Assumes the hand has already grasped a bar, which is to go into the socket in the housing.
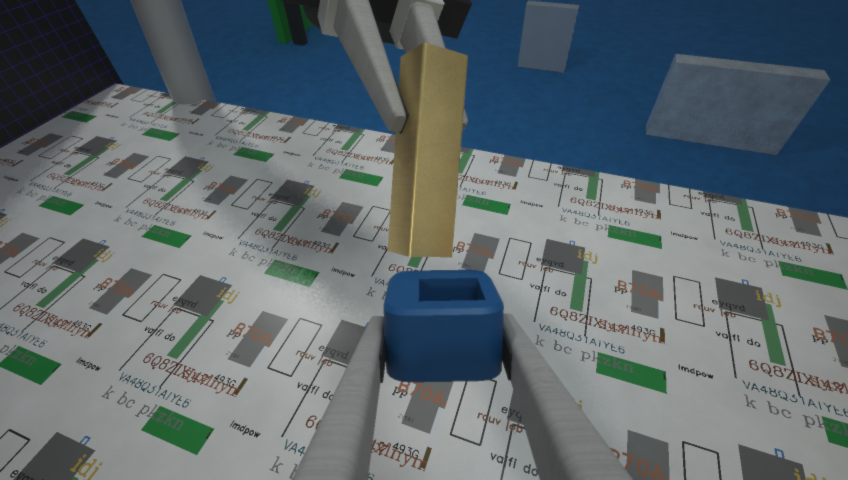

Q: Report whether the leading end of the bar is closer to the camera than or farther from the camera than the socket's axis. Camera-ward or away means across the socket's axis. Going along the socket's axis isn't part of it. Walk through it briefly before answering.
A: Tip at [419, 253], socket at [450, 288]
Gap along the axis ≈ 2.7 mm
Pushed straight in, it lands at [419, 260]
Its miss has a component of 28.4 px farther from the camera
Scale that way ≈ 0.88 px/mm
Offset = 28.4 / 0.88 = 32.3 mm
=> farther

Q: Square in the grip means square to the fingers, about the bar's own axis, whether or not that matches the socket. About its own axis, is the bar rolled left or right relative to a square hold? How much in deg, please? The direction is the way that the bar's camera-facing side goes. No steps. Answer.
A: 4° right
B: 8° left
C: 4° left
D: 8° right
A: A

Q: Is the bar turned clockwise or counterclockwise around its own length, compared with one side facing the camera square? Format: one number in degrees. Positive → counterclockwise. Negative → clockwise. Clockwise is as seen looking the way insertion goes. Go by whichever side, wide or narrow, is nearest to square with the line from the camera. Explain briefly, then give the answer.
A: Across its tip, its midline runs from [396, 253] to [440, 254]
Square to the camera, that would run from [394, 252] to [444, 255]
So it's rolled about 29° counterclockwise
=> 29

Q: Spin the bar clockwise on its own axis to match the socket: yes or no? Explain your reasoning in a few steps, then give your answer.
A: Across its tip, its midline runs from [396, 253] to [440, 254]
Matched to the socket, that would run from [394, 252] to [444, 255]
So it's rolled about 29° counterclockwise
=> yes

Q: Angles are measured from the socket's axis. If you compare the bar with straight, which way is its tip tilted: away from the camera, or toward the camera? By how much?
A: Toward the camera, 10 degrees

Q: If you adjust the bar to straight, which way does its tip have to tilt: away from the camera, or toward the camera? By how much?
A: Away from the camera, 10 degrees

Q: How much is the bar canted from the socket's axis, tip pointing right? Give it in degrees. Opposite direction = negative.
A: -5

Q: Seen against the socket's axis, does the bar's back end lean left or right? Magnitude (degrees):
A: right, 5°

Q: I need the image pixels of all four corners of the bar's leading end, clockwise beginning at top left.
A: [386, 250], [428, 251], [453, 257], [408, 256]

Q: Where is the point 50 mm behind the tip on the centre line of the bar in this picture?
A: [428, 127]

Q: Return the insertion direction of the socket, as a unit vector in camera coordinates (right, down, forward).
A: [0.02, 0.97, 0.24]

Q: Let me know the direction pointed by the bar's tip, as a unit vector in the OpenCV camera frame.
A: [-0.07, 0.99, 0.07]

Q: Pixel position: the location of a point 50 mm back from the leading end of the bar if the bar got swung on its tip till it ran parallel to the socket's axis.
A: [416, 124]
